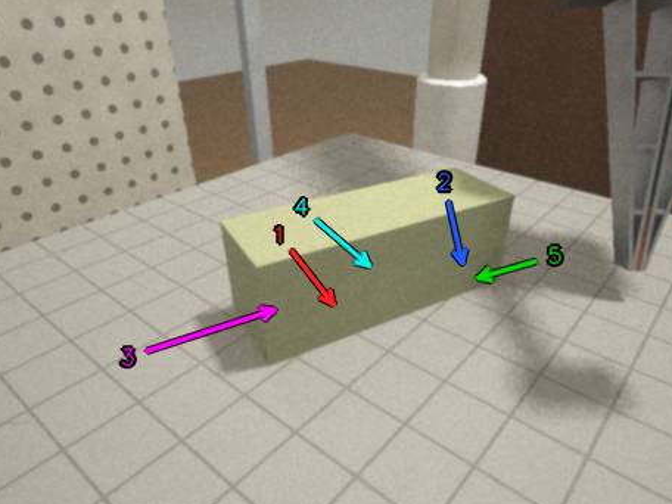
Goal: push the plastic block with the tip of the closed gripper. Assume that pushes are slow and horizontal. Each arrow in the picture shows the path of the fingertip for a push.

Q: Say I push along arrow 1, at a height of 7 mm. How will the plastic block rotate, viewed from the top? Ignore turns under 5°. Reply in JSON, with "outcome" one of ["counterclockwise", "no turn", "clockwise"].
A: {"outcome": "counterclockwise"}
